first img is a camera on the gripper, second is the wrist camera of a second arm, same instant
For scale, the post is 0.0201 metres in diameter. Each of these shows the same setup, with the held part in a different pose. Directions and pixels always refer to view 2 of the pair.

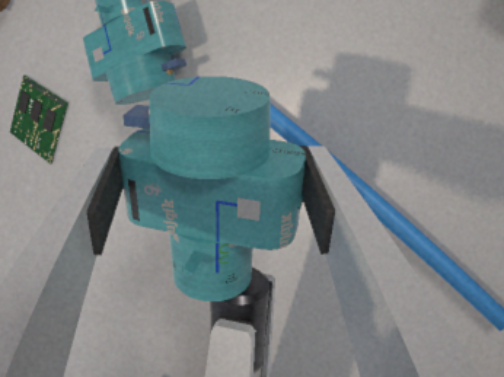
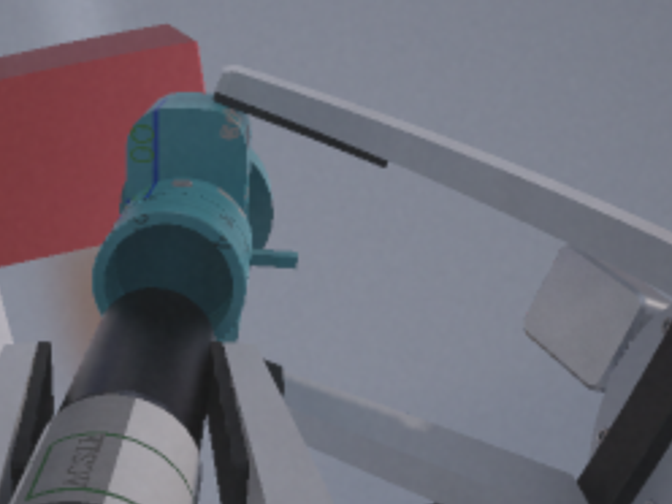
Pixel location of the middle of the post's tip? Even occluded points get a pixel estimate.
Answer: (156, 339)

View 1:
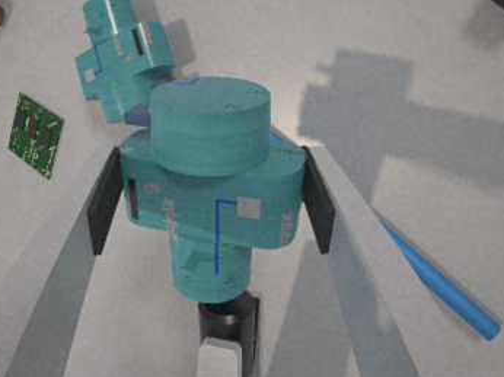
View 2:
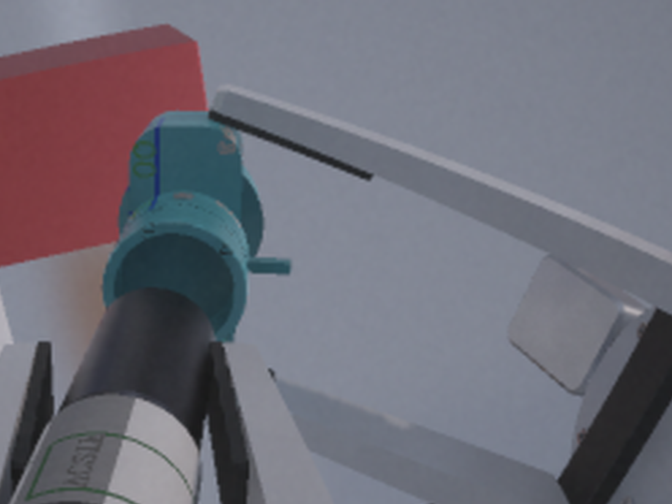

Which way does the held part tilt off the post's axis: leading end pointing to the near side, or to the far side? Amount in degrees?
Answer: 1° to the near side

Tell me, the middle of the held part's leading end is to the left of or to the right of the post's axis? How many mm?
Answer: 0.6 mm right

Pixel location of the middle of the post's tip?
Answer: (156, 339)

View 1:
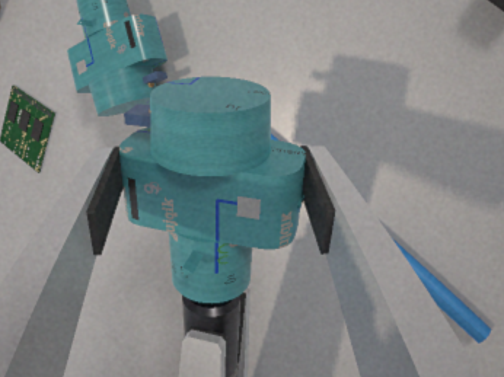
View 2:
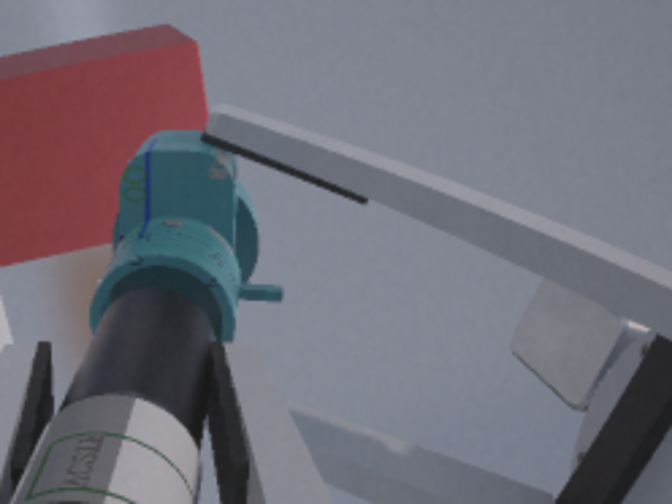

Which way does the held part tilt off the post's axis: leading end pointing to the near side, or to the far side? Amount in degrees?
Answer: 0°

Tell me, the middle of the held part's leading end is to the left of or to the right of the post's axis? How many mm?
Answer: 0.0 mm

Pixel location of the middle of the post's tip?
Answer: (156, 339)
